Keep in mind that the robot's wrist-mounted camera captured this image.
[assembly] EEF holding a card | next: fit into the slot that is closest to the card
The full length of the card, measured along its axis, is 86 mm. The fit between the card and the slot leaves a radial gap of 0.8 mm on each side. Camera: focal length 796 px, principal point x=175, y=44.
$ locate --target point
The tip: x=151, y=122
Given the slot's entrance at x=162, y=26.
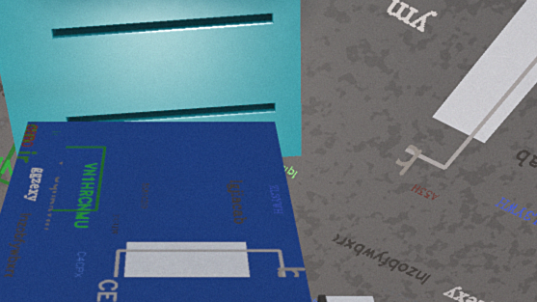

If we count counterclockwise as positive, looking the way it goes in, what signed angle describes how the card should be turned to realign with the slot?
5°
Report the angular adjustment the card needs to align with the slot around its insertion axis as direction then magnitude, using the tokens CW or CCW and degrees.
CCW 5
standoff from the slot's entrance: 33.4 mm
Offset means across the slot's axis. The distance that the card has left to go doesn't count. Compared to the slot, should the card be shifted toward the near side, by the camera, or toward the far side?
Toward the near side, 7.4 mm.
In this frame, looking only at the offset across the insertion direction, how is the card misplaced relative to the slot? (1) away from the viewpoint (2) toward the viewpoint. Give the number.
1
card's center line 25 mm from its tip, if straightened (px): x=148, y=194
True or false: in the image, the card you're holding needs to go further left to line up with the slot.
False
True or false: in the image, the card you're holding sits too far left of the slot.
True
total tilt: 0°
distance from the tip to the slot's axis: 7.5 mm
